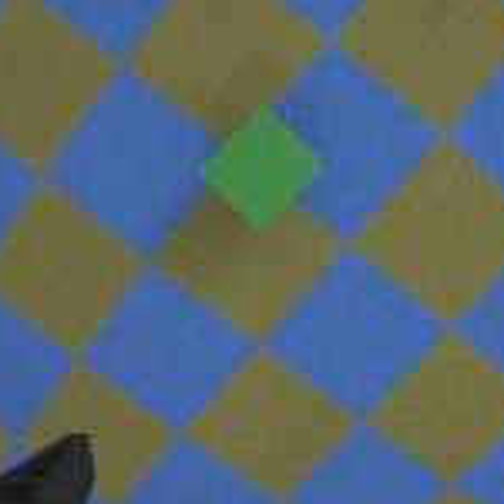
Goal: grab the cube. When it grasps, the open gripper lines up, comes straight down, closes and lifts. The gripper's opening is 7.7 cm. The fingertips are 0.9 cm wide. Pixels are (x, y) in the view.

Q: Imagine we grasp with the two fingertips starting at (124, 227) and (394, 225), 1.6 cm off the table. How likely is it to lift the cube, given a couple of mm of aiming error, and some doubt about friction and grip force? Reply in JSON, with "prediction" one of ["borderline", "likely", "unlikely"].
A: {"prediction": "unlikely"}
